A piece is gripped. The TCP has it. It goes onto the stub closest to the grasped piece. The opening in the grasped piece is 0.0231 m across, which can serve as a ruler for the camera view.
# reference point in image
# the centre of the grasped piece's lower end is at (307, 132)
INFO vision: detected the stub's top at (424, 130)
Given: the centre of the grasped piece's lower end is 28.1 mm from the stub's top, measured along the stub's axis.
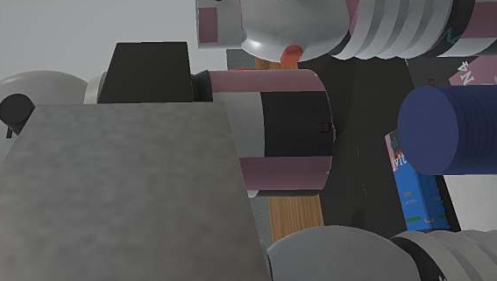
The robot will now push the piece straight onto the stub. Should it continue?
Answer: Yes. It's lined up and straight, so push it straight on.
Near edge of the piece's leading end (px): (334, 131)
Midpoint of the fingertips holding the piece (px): (154, 116)
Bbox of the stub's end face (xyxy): [397, 86, 458, 174]
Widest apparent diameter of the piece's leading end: 127 px
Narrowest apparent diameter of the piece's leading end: 46 px
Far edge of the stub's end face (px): (397, 130)
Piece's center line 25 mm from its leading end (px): (203, 133)
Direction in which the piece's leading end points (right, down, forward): [1.00, -0.02, -0.02]
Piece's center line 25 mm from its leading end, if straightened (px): (203, 133)
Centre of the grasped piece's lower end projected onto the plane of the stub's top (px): (424, 130)
